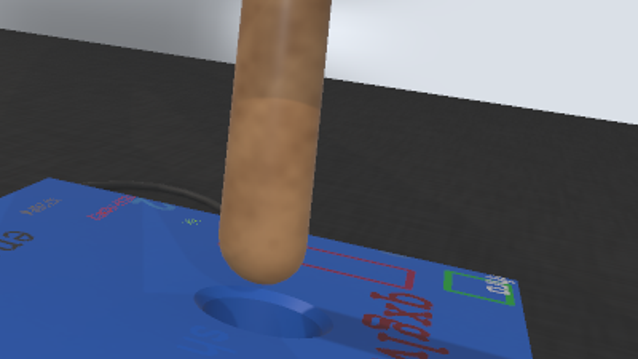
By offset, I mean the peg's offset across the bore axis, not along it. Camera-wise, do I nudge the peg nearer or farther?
nearer

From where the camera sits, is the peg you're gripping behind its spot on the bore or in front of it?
Behind

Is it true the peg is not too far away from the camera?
No

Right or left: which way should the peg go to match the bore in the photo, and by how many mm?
Right, 0.6 mm

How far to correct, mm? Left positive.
-0.6 mm

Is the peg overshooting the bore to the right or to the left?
left
